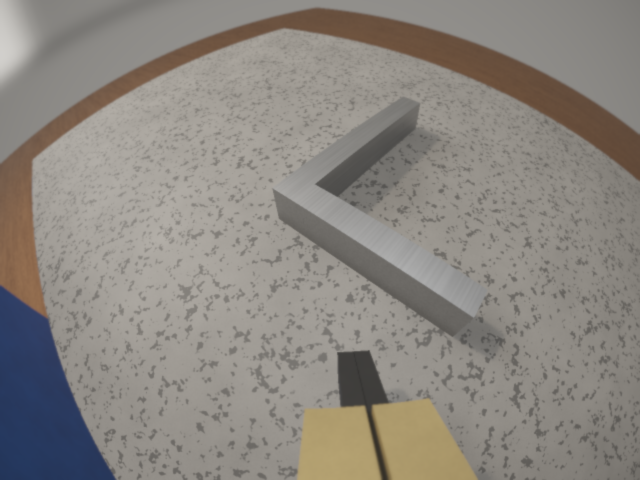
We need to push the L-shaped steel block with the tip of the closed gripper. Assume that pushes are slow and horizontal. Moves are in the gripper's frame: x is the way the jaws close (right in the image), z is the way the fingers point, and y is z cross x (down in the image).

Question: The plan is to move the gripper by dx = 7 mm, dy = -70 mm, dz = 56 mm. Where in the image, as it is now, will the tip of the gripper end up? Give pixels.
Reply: (353, 209)

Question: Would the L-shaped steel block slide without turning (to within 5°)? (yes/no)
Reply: yes
